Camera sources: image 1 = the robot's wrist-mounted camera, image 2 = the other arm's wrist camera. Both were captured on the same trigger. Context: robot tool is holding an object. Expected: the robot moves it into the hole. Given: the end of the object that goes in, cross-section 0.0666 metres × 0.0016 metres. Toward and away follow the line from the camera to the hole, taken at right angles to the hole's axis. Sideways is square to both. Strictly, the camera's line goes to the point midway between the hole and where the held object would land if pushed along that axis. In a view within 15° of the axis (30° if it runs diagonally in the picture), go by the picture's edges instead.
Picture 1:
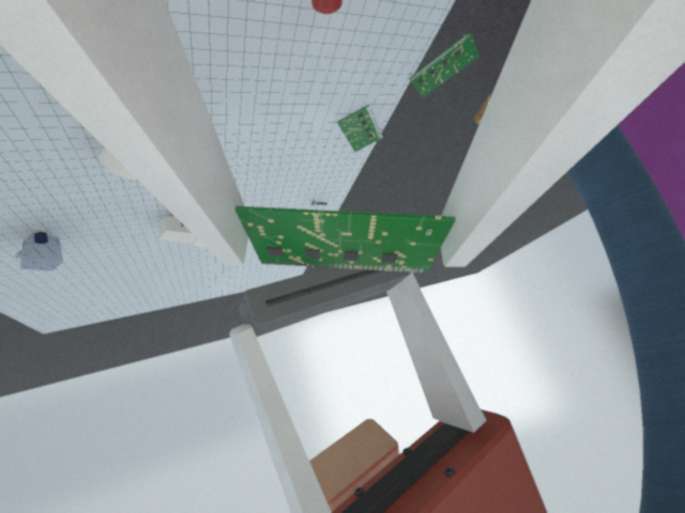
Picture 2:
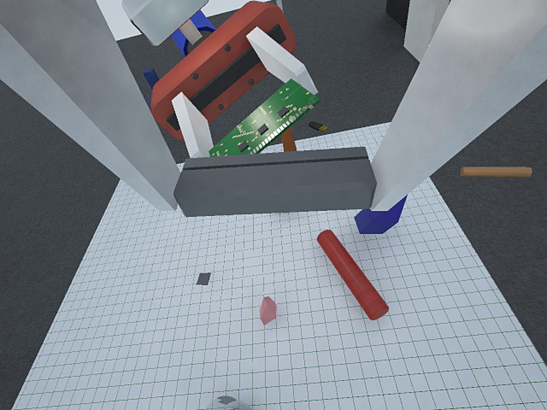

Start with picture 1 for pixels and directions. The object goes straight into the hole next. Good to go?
No. Swing the object's tail end 15 degrees to the right and 15 degrees away from the viewer, pivoting on its leading end. Roll it 29 degrees anticlockwise, as seen from its tail end. Move the object 2 mm to the right and 3 mm away from the viewer. Then guide it straight in.

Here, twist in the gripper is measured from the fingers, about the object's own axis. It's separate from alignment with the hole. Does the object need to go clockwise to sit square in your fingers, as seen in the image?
No

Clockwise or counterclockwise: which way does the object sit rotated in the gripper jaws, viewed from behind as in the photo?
Clockwise

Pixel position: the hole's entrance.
[337, 280]

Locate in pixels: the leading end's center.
[343, 266]

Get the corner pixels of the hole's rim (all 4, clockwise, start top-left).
[266, 299], [393, 261], [395, 265], [268, 305]

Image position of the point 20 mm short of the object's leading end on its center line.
[344, 243]

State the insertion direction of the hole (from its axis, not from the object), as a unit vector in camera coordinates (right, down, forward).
[-0.36, 0.44, 0.82]

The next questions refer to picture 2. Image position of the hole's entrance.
[274, 165]

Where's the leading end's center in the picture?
[267, 144]

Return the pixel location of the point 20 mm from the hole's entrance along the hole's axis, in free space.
[275, 140]

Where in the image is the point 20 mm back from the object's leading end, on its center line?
[257, 129]

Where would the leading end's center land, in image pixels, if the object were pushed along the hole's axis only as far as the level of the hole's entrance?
[265, 166]

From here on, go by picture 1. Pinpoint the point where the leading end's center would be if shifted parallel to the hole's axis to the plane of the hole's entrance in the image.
[329, 282]
